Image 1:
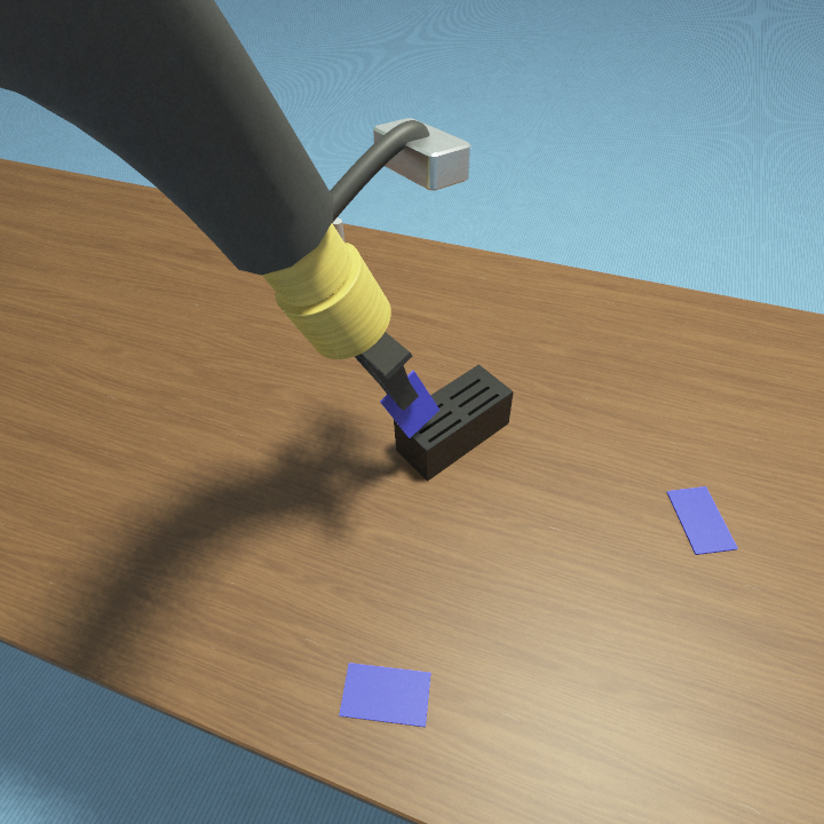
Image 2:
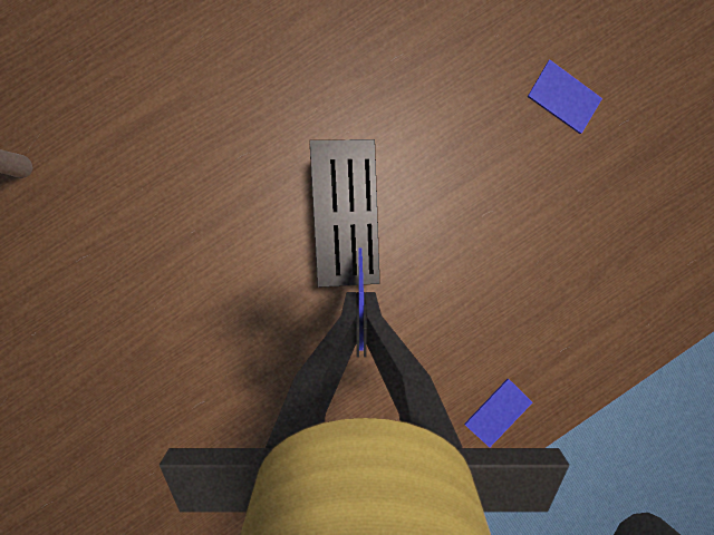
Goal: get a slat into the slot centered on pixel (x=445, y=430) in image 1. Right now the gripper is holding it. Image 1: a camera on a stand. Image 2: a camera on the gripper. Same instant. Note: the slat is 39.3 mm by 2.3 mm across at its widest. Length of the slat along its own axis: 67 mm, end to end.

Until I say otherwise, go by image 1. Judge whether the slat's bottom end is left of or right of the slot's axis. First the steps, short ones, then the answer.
Tip at x=424, y=423, slot at x=445, y=430
Gap along the axis ≈ 14.9 mm
Pushed straight in, it lands at x=424, y=433
Its miss has a component of 20.7 px left
Scale that way ≈ 1.04 px/mm
Offset = 20.7 / 1.04 = 19.9 mm
=> Left

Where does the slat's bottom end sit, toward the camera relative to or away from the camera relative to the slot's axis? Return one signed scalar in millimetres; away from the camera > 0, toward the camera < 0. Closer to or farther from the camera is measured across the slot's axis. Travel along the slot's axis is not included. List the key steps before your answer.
Tip at x=424, y=423, slot at x=445, y=430
Gap along the axis ≈ 14.9 mm
Pushed straight in, it lands at x=424, y=433
Its miss has a component of 2.5 px toward the camera
Scale that way ≈ 0.83 px/mm
Offset = 2.5 / 0.83 = 3.0 mm
=> -3.0

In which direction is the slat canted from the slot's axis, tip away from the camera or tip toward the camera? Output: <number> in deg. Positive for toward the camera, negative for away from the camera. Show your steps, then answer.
Tip at x=424, y=423
30 mm back along its center line: x=412, y=407
If it were straight, that would be at x=423, y=402
The difference has a component of 3.6 px toward the camera
At about 0.85 px/mm, that's 3.6 / 0.85 = 4.2 mm
Its tail end leans asin(4.2 / 30) = 8° that way, so its tip points away from the camera
=> -8

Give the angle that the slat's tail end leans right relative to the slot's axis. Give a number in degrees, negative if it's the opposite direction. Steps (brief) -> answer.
Tip at x=424, y=423
30 mm back along its center line: x=412, y=407
If it were straight, that would be at x=423, y=402
The difference has a component of 10.8 px left
At about 1.11 px/mm, that's 10.8 / 1.11 = 9.7 mm
Its tail end leans asin(9.7 / 30) = 19° that way, so its tip points right
=> -19
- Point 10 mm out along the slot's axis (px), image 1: x=445, y=424
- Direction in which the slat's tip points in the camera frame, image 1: [0.35, 0.49, 0.80]
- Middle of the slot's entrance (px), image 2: x=370, y=249
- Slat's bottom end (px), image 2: x=360, y=272
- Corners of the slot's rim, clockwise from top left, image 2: x=367, y=223, x=371, y=223, x=373, y=274, x=369, y=274
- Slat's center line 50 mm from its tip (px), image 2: x=360, y=306
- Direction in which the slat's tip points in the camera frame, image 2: [0.00, -0.43, 0.90]
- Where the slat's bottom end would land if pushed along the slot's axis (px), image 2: x=358, y=270
